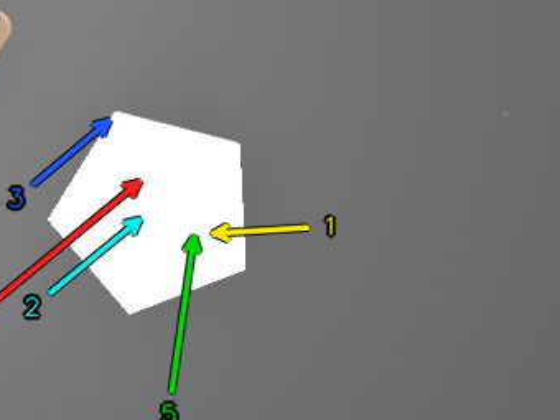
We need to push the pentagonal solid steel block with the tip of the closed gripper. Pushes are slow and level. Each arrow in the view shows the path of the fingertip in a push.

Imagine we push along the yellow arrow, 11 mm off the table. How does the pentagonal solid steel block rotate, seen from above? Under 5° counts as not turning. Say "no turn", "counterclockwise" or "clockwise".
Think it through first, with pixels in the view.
The push goes from (307, 227) to (213, 233).
In the view, it goes mostly left.
The center of mass is at (155, 208).
The push's line passes below the center of mass.
Pushing left, below the center of mass, turns it clockwise.
Answer: clockwise
